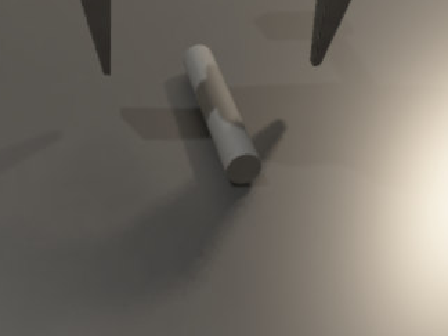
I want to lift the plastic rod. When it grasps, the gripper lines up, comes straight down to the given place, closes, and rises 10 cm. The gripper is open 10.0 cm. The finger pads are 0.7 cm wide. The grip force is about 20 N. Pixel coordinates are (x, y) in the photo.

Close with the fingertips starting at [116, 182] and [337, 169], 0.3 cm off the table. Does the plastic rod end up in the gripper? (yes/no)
yes
